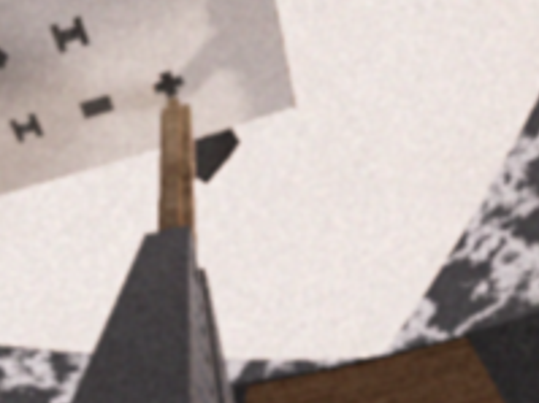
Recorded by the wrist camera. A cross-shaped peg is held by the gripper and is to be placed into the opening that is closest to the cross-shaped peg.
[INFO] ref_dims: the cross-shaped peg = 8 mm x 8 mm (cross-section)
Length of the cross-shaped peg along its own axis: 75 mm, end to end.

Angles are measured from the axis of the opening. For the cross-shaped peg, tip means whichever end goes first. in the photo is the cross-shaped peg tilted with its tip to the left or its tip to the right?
right

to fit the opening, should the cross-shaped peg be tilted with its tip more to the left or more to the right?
left

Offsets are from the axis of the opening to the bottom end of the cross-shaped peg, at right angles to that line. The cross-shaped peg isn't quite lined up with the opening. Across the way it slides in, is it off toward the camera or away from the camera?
away

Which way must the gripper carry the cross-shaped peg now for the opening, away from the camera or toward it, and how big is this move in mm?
Toward the camera, 3.6 mm.

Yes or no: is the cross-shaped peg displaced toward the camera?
No
